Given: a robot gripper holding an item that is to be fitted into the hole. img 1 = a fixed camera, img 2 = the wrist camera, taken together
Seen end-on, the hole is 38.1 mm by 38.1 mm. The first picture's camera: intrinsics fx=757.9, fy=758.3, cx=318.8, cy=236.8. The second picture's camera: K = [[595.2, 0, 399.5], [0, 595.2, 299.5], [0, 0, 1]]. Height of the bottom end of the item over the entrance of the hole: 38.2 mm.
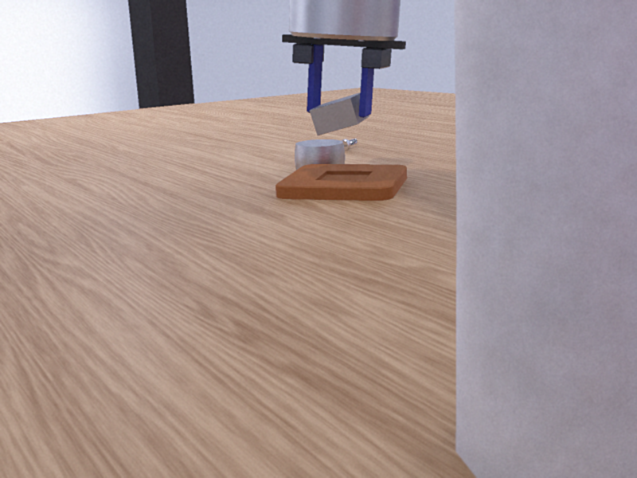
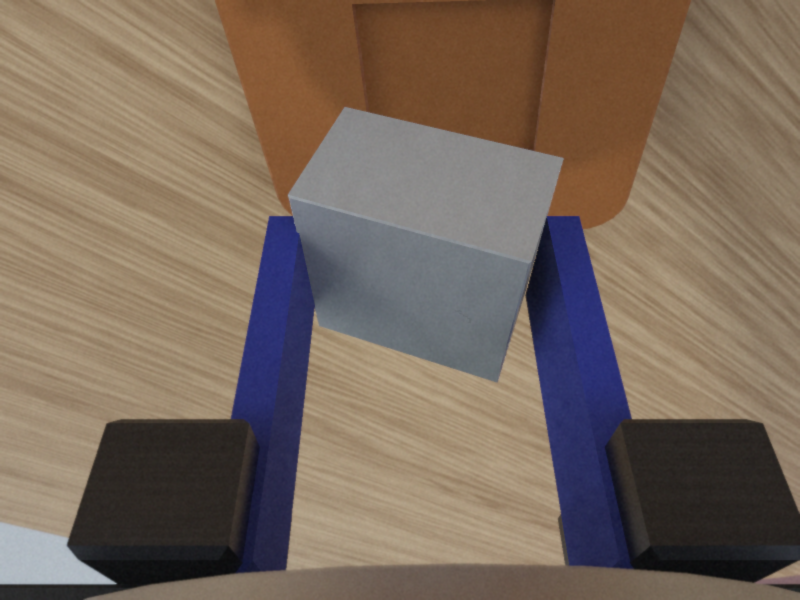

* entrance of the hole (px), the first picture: x=344, y=175
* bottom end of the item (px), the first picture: x=343, y=126
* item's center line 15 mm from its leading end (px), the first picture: x=338, y=107
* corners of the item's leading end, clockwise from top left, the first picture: x=317, y=136, x=330, y=127, x=369, y=116, x=358, y=124
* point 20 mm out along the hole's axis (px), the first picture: x=343, y=150
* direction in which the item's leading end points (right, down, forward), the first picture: [0.30, 0.93, 0.22]
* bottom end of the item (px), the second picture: x=444, y=208
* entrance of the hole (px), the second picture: x=452, y=90
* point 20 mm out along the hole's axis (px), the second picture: x=448, y=151
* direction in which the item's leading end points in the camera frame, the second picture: [0.35, -0.78, 0.52]
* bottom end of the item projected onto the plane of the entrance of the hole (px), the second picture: x=452, y=79
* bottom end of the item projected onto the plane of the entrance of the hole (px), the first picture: x=345, y=174
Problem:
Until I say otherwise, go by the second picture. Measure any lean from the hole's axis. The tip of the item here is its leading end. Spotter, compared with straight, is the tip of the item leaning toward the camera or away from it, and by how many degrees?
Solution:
Toward the camera, 2°
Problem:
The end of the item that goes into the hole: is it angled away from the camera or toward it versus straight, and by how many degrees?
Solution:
Toward the camera, 2°
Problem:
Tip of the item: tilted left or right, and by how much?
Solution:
Right by 15°
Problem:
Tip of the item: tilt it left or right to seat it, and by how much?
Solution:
Left by 15°
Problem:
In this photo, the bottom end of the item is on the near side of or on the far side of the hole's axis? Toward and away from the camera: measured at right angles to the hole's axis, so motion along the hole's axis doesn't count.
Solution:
near side
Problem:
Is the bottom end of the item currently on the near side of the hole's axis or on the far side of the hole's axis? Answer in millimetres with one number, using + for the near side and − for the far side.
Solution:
2.6
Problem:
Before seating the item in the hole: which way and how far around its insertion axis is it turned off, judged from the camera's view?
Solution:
clockwise 4°
